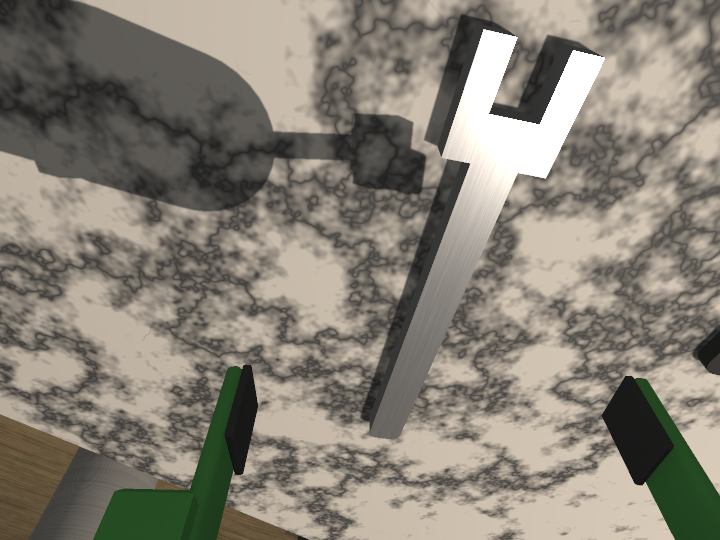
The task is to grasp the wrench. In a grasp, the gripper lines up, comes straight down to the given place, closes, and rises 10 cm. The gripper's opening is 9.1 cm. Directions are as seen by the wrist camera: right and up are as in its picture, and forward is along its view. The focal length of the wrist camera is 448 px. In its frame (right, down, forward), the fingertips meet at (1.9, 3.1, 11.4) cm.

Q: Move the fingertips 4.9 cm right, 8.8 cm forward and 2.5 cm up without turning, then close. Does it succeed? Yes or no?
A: Yes

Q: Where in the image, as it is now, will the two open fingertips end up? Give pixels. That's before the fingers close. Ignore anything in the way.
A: (409, 278) and (610, 285)
